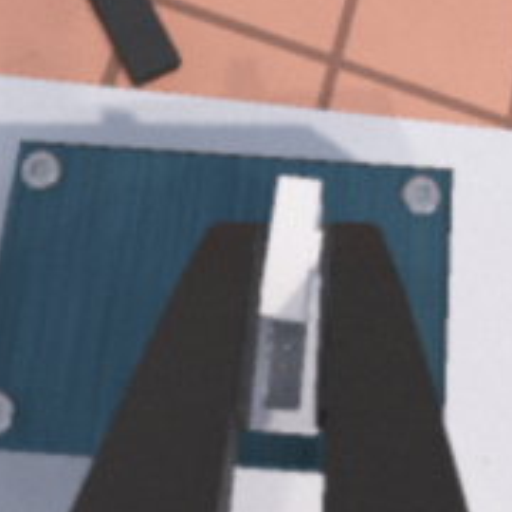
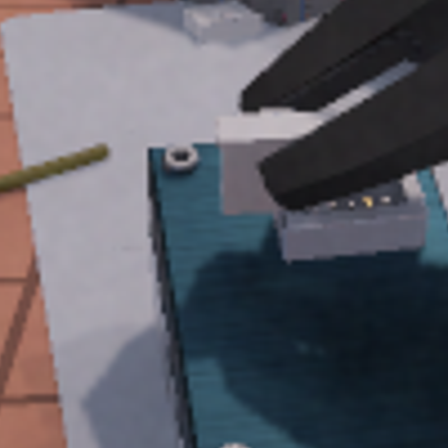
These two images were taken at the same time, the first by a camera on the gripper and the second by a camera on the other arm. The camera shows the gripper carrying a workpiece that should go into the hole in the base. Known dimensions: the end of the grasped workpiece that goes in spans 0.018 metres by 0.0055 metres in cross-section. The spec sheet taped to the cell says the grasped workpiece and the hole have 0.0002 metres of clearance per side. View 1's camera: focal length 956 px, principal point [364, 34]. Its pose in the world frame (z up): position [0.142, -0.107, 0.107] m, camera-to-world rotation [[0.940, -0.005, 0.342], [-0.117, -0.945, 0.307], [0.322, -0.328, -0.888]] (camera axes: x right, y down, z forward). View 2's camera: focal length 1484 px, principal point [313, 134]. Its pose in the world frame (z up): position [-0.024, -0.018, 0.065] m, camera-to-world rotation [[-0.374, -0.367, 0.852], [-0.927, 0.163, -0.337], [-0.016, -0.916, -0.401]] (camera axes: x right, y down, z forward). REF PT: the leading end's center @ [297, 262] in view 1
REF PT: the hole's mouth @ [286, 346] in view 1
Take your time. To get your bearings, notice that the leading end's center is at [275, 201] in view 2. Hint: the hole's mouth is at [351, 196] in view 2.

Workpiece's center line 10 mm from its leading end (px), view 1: [293, 252]
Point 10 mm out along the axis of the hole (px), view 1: [281, 341]
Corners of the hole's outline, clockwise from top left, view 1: [273, 283], [310, 286], [300, 411], [260, 409]
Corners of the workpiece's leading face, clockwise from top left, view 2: [220, 192], [327, 186], [331, 209], [223, 216]
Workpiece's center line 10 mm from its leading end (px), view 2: [277, 157]
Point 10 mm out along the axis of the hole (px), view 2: [355, 153]
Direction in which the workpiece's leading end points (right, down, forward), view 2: [-0.05, 0.74, 0.67]
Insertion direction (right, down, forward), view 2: [-0.05, 0.74, 0.67]
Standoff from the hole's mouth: 0.1 mm
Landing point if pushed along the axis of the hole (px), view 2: [275, 201]
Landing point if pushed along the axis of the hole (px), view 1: [297, 262]
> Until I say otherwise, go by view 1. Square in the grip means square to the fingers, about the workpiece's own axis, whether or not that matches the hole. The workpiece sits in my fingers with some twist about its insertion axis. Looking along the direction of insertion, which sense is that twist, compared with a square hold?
Clockwise
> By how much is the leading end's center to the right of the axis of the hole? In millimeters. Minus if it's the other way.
1.4
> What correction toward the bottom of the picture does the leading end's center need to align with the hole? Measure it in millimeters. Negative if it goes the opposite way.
12.7
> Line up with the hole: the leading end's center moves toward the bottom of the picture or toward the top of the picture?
Down
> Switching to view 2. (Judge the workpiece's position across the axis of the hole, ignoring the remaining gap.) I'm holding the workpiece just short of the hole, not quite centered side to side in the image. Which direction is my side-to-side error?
Leftward.
